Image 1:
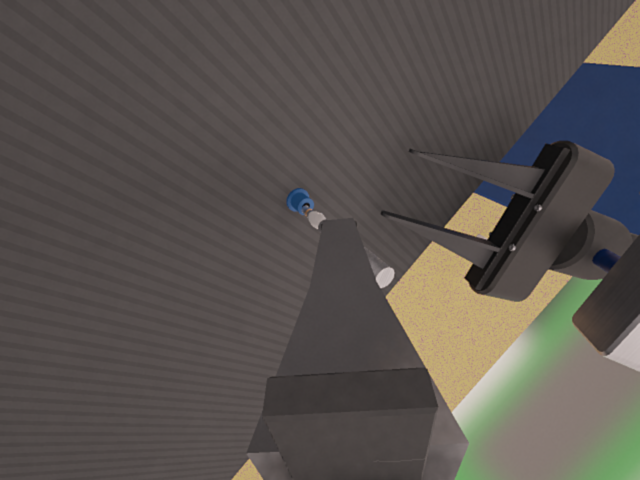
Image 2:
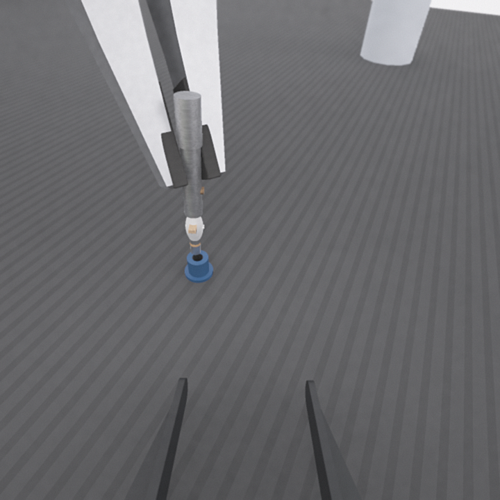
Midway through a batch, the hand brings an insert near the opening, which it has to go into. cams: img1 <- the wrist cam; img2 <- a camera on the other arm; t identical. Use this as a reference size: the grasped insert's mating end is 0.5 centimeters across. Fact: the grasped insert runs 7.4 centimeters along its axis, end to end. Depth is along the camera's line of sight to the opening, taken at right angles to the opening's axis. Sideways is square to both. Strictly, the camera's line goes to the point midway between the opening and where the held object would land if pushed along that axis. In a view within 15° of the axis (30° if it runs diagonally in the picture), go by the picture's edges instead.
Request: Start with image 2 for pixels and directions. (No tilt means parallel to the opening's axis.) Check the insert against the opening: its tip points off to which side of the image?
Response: Left

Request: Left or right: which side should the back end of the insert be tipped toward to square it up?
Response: Left

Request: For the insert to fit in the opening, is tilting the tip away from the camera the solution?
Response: Yes

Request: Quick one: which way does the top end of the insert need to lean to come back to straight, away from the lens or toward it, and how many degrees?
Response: Toward the lens, 3°

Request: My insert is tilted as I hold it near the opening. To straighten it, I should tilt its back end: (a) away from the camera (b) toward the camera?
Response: b

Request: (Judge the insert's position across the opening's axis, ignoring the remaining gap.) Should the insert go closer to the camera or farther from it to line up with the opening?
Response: Closer

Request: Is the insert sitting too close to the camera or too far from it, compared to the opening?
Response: Too far
